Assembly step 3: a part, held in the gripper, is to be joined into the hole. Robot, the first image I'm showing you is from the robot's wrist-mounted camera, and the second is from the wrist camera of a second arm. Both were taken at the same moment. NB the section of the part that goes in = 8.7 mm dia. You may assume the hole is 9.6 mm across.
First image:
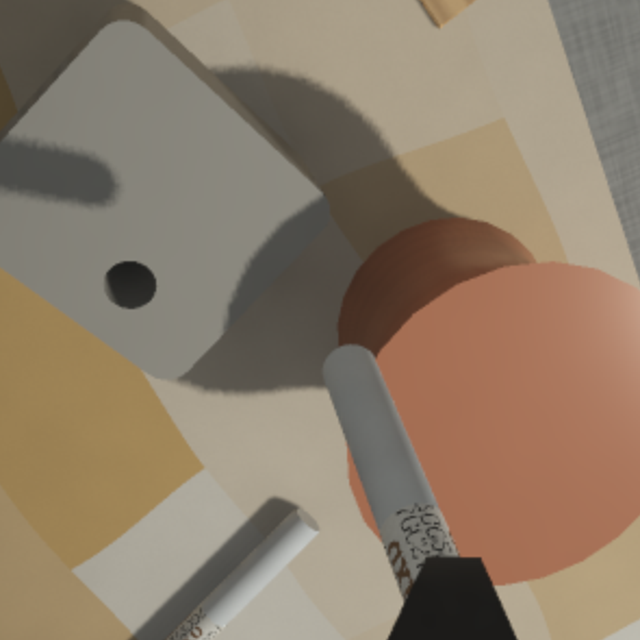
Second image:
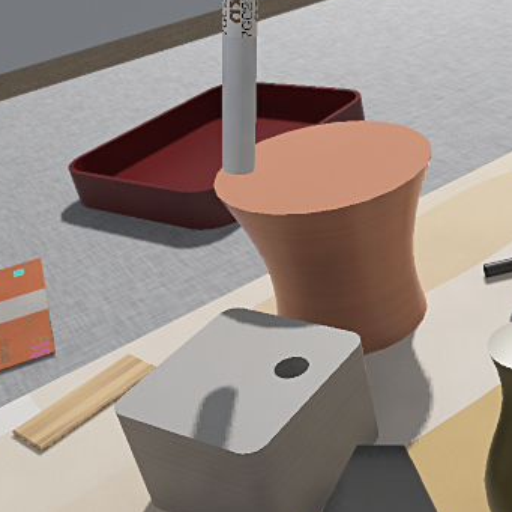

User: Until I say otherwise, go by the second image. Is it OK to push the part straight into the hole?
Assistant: Not yet. Swing the part's tail end 14° left and 4° closer to the camera, pivoting on its tip. Shift the part 0.7 mm right and 33.7 mm closer to the camera. Then slide it straight in.
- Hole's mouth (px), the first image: x=130, y=285
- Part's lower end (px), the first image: x=347, y=364
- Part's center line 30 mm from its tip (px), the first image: x=400, y=497
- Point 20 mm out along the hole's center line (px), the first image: x=128, y=324
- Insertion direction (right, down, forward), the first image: [-0.28, -0.41, 0.87]
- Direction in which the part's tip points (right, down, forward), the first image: [-0.32, -0.61, 0.72]
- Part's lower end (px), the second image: x=238, y=170
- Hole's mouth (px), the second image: x=291, y=367
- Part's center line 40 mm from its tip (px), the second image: x=240, y=15
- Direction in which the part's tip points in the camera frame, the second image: [-0.08, 0.90, 0.43]
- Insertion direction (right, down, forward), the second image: [0.14, 0.83, 0.54]
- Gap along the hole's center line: 44.0 mm
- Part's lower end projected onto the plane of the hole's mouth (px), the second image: x=273, y=305
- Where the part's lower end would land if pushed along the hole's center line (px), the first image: x=308, y=274
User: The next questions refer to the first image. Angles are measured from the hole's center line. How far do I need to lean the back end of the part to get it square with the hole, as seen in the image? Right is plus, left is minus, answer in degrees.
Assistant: -2°
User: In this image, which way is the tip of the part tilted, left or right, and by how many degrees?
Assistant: Left, 2 degrees
